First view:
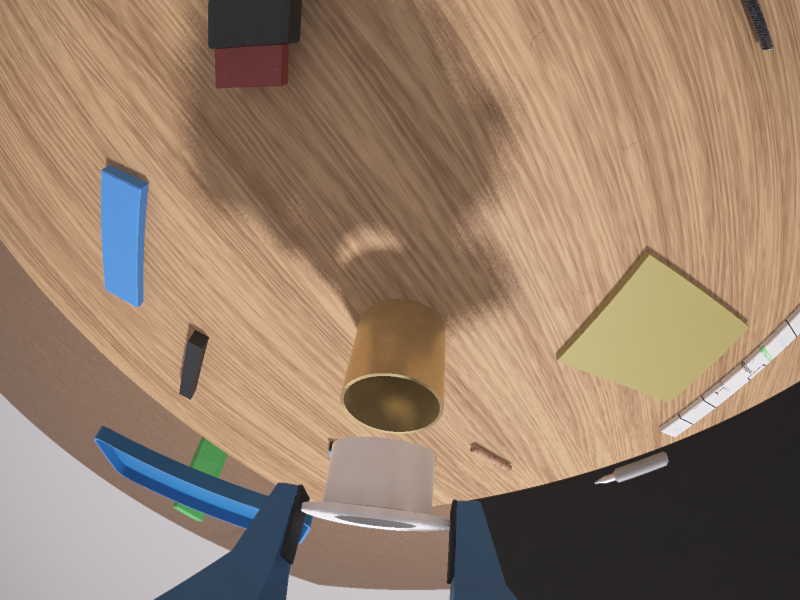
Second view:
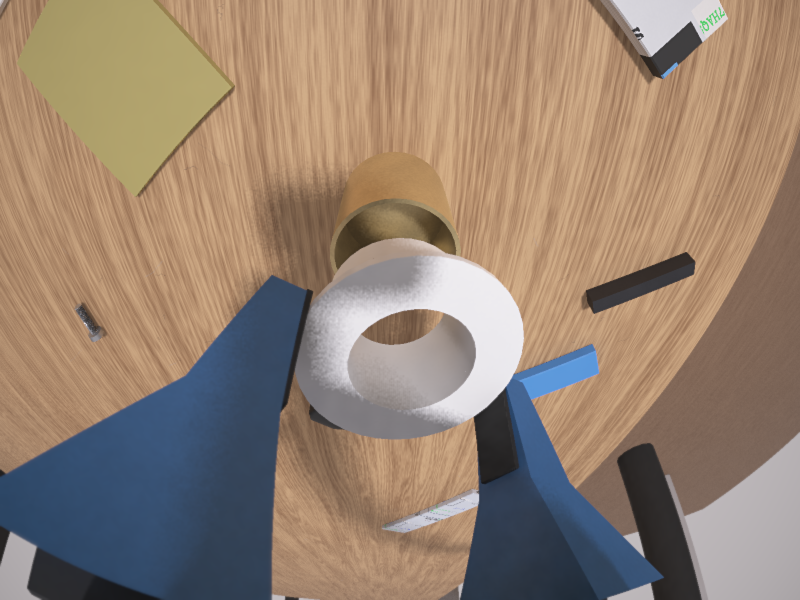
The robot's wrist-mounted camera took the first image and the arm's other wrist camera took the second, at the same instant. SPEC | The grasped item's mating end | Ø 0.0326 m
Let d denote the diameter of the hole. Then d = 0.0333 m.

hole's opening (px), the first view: (391, 406)
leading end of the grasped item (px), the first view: (383, 453)
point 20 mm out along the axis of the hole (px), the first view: (383, 457)
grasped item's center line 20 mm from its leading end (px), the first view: (376, 515)
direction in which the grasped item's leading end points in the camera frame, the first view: [0.10, -0.77, 0.63]
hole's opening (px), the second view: (395, 258)
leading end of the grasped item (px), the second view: (397, 303)
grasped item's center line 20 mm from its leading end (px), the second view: (411, 356)
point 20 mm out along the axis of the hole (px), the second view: (396, 306)
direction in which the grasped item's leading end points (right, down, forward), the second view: [-0.14, -0.50, 0.85]
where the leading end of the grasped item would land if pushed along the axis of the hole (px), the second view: (396, 258)
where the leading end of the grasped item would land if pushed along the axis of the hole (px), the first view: (390, 406)

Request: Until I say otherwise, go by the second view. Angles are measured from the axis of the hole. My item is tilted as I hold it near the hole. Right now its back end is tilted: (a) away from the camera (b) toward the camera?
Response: b

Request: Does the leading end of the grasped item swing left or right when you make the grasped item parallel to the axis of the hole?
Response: right

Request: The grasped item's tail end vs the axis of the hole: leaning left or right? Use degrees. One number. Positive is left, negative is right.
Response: -6.7

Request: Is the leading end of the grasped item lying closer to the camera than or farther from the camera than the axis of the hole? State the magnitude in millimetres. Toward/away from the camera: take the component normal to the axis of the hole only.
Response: farther, 0.2 mm
